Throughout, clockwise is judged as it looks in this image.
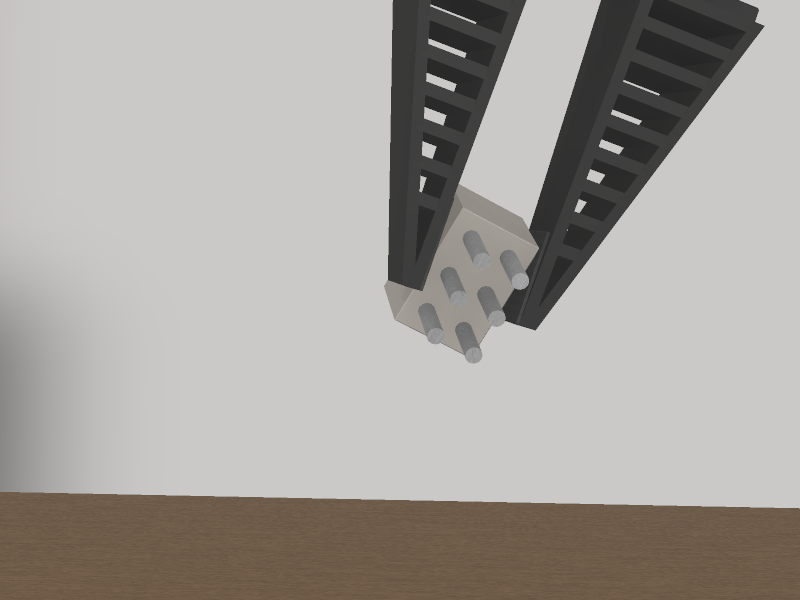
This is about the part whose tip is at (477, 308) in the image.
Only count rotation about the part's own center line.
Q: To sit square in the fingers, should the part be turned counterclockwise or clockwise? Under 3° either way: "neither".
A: counterclockwise

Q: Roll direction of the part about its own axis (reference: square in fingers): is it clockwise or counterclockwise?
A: clockwise
